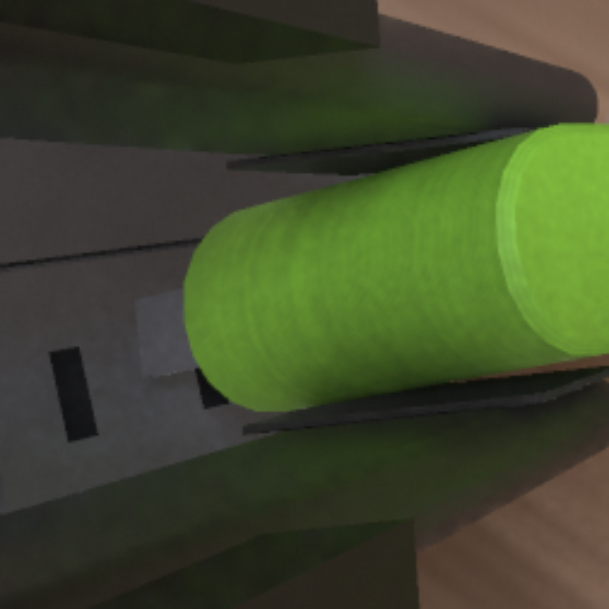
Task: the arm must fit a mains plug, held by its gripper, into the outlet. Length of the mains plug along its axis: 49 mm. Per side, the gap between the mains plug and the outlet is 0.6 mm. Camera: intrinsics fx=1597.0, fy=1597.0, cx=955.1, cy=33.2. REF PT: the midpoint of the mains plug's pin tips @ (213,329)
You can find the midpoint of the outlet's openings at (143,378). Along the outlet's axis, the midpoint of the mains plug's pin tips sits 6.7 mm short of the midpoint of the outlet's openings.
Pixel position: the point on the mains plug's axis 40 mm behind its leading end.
(570,250)
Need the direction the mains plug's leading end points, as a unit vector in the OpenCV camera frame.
[-0.86, 0.23, 0.45]
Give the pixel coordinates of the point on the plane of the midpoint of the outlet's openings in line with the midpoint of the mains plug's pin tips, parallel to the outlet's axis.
(161,348)
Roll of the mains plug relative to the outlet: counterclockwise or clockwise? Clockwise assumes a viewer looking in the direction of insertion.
clockwise
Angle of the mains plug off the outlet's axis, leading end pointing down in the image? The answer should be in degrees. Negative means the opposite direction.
-5
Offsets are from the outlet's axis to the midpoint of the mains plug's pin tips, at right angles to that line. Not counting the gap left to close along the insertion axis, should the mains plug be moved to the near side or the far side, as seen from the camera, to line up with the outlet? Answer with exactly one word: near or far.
near
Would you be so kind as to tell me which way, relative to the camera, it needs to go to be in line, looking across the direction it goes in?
Toward the camera
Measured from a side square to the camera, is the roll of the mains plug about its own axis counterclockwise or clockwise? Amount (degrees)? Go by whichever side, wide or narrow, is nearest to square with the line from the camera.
clockwise, 4 degrees
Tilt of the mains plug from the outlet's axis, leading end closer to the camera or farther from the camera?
farther
